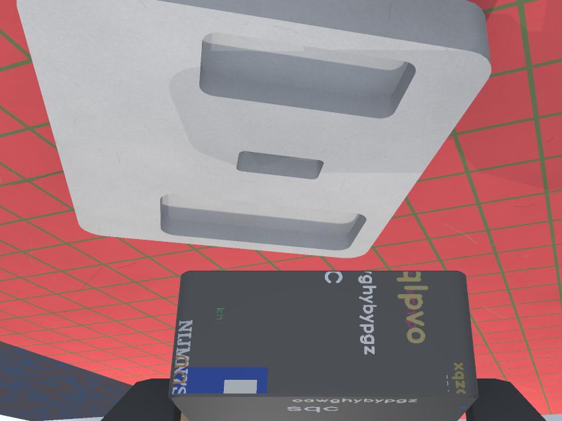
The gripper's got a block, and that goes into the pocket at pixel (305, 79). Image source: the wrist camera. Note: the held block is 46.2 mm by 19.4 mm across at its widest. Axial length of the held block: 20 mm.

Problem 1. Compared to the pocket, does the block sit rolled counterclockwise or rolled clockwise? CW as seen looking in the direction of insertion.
counterclockwise
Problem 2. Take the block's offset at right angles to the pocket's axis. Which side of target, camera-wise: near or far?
Near.
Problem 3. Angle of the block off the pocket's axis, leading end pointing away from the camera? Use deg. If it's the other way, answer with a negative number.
2.6
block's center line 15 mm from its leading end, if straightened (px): (322, 379)
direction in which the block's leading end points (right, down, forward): [0.00, -0.90, 0.44]
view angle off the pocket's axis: 51.4 deg
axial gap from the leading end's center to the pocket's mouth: 61.0 mm
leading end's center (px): (323, 293)
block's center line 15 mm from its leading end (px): (323, 378)
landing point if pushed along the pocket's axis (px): (325, 19)
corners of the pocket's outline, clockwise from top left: (202, 30), (420, 63), (390, 120), (198, 93)
